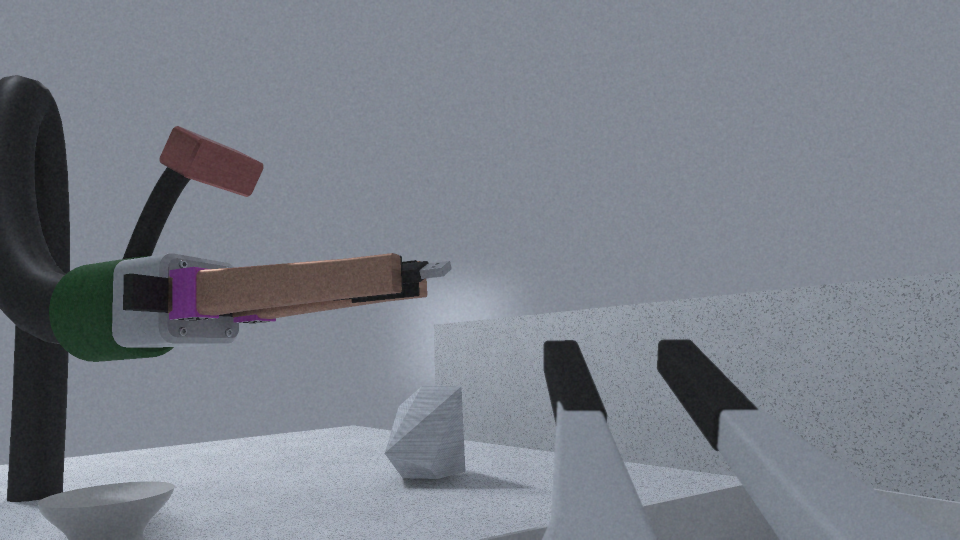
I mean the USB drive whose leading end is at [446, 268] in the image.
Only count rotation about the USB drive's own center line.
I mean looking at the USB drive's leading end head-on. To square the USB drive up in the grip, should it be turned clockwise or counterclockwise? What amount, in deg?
24° clockwise
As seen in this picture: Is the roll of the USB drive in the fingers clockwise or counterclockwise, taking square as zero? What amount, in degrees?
24° counterclockwise
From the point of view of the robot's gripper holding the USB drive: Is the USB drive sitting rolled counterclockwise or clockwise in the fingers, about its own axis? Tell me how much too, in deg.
24° clockwise
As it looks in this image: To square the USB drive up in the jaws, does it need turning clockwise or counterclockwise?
clockwise
